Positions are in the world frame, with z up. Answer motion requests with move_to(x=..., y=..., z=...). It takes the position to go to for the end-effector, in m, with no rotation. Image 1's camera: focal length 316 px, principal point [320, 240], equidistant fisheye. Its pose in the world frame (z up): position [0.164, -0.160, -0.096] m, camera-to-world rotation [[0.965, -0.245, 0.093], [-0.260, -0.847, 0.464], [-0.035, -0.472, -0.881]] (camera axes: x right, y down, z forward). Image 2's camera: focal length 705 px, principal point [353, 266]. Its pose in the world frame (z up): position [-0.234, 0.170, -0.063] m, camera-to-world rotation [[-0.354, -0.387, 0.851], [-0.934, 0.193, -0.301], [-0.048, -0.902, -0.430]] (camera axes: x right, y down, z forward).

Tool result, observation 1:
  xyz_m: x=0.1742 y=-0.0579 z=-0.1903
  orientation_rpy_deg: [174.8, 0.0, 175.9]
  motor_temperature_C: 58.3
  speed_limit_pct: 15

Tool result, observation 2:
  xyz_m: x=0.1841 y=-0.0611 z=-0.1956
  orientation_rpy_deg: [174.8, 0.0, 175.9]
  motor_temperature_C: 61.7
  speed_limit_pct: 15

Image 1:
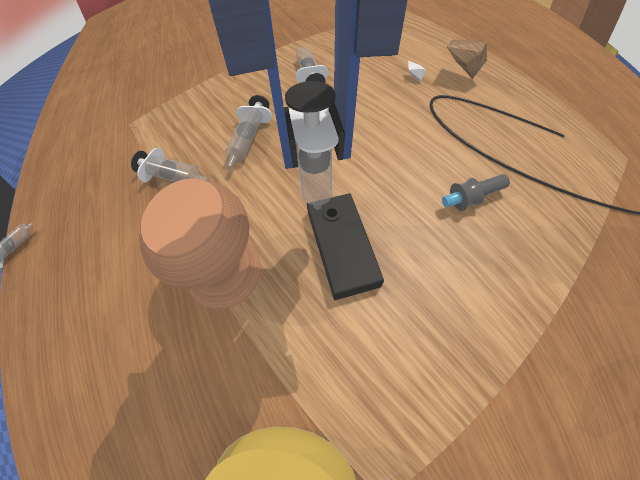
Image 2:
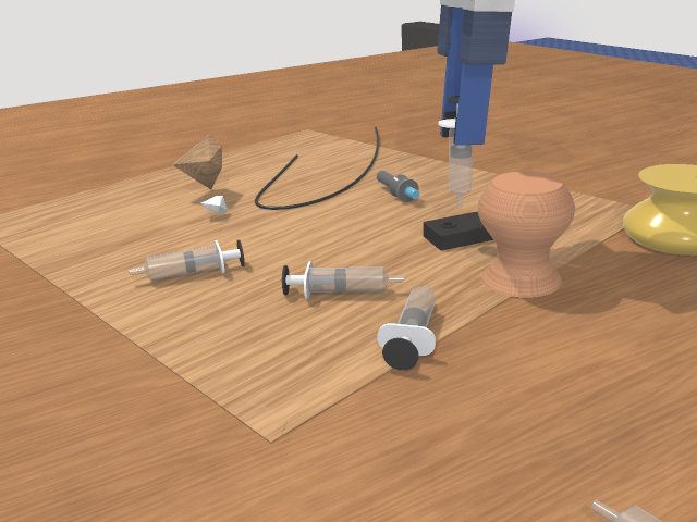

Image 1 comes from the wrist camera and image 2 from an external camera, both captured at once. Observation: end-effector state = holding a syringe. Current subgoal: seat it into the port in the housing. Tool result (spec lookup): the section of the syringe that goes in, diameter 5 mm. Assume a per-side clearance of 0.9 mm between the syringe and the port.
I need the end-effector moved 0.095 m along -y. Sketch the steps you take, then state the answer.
Now at x=0.1841 y=-0.0611 z=-0.1956
Move by x=0.0000 y=-0.0950 z=0.0000
x: 0.1841 + 0.0000 = 0.1841
y: -0.0611 - 0.0950 = -0.1561
z: -0.1956 + 0.0000 = -0.1956
Answer: move_to(x=0.1841, y=-0.1561, z=-0.1956)
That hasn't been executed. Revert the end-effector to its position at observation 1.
move_to(x=0.1742, y=-0.0579, z=-0.1903)
